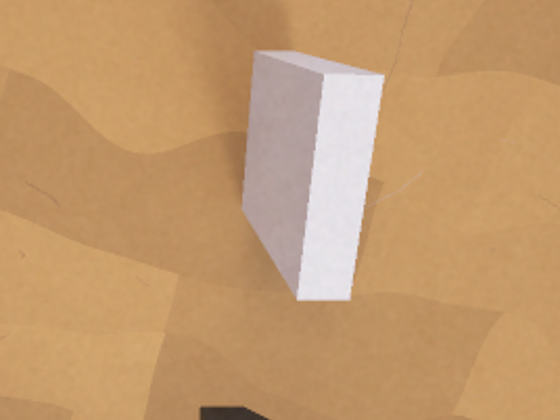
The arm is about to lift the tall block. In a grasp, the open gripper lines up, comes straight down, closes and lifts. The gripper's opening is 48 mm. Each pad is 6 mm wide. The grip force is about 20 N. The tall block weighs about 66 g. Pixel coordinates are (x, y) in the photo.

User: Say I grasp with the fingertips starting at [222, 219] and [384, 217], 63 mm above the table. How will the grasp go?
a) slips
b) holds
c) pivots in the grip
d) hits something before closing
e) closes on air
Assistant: b
